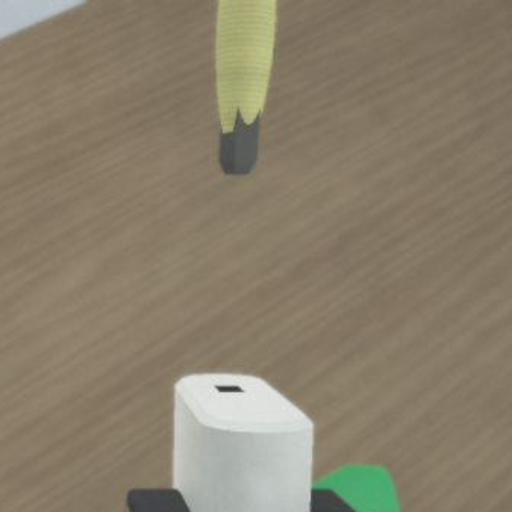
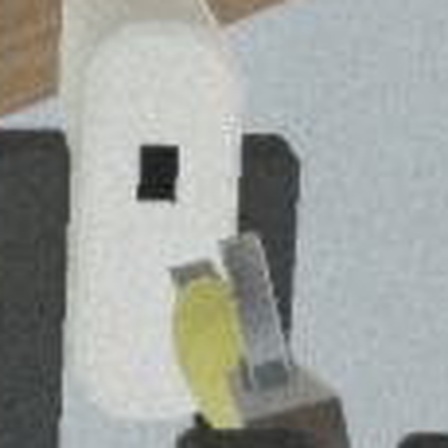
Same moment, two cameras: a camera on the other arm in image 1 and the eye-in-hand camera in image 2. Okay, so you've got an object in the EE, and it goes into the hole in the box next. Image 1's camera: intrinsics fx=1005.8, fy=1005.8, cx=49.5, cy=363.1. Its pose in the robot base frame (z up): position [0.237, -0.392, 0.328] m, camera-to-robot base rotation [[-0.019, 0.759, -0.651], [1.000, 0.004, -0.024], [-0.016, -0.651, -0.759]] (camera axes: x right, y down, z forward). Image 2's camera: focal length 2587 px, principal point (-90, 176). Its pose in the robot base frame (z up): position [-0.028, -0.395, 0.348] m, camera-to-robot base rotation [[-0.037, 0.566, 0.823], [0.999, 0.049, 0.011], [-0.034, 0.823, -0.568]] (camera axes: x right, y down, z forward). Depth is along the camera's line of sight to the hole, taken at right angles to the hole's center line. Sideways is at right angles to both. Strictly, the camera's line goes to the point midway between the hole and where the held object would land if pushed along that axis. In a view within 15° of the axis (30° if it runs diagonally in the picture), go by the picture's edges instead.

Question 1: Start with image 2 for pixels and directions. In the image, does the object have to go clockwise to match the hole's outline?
Yes.

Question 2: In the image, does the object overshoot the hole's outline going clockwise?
No.

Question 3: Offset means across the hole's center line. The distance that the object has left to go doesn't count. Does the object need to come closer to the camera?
Yes.

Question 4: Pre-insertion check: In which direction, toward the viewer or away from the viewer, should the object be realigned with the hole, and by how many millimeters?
Toward the viewer, 1 mm

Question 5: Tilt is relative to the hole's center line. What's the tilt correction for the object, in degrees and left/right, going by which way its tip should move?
3° right

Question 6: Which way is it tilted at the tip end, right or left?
left

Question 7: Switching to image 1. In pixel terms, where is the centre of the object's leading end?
(236, 174)

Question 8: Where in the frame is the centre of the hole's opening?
(228, 388)

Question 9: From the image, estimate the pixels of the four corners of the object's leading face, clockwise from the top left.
(224, 174), (234, 173), (249, 174), (238, 175)

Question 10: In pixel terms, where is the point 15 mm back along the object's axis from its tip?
(243, 54)

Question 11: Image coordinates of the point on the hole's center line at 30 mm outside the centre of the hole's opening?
(235, 161)

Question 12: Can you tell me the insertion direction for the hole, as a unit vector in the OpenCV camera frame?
[0.00, 0.99, 0.15]

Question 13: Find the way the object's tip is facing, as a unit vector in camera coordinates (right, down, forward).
[-0.04, 0.99, 0.12]

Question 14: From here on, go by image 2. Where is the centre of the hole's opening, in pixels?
(158, 173)

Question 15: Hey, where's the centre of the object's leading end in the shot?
(192, 287)

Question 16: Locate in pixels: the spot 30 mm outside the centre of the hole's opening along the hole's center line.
(195, 279)

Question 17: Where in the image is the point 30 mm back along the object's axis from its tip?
(263, 413)

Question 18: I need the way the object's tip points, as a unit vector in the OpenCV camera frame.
[-0.04, -0.22, 0.97]

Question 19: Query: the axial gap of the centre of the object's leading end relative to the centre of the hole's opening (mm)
28 mm

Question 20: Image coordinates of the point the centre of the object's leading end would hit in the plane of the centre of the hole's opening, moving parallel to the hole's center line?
(158, 186)

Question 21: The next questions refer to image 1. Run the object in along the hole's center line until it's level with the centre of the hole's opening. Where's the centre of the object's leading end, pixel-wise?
(230, 390)
